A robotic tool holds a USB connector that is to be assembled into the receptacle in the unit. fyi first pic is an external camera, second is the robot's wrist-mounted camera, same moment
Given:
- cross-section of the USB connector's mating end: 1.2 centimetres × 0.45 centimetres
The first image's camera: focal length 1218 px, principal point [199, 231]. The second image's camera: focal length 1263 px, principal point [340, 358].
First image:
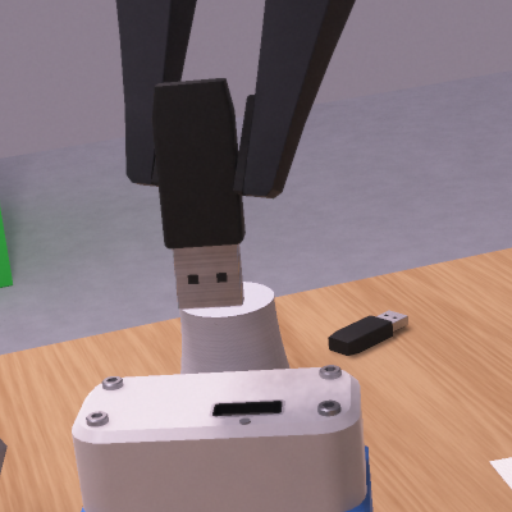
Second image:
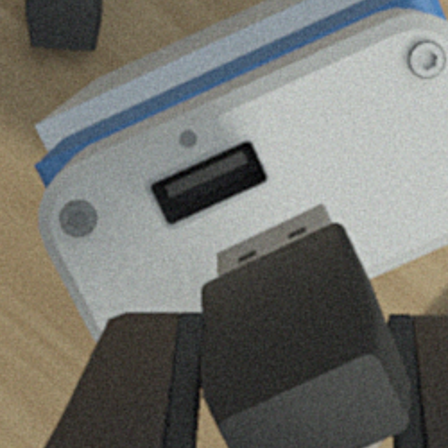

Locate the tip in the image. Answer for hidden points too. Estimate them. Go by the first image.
[211, 305]
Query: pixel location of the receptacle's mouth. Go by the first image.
[247, 408]
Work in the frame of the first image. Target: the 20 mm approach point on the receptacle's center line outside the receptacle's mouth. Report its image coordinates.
[236, 308]
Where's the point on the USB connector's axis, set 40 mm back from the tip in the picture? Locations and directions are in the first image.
[191, 89]
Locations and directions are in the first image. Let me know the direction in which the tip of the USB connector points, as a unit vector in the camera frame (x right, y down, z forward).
[0.09, 0.97, 0.20]
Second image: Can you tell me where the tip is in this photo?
[278, 246]
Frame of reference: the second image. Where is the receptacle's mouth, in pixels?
[209, 182]
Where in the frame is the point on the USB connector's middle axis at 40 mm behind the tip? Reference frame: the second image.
[312, 417]
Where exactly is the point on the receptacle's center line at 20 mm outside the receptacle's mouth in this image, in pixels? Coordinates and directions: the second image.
[202, 216]
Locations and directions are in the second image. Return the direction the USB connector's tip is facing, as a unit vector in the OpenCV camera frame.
[-0.11, -0.39, 0.92]
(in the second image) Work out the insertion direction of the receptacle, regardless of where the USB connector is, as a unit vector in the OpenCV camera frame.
[-0.07, -0.30, 0.95]
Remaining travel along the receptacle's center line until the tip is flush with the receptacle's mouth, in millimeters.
18.5 mm
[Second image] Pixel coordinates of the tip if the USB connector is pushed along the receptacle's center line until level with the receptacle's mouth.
[275, 212]
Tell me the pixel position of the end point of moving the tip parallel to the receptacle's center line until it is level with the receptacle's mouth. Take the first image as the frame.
[221, 395]
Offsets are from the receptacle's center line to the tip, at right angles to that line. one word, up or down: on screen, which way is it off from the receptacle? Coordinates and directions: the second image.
down
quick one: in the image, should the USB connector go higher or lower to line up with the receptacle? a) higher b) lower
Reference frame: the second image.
a
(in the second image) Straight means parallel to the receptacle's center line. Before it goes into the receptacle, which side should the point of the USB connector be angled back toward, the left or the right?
It should be angled back toward the right.
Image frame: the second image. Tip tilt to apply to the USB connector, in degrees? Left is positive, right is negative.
-2.2°
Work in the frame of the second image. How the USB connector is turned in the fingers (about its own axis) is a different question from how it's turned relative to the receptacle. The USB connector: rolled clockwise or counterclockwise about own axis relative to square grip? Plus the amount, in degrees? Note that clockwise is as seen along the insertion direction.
counterclockwise, 25.7 deg
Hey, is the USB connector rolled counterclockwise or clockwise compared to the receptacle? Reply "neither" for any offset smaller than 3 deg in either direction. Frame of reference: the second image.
neither
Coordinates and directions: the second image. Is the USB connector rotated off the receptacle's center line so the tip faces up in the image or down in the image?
up
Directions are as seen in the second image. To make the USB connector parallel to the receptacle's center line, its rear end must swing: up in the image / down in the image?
up
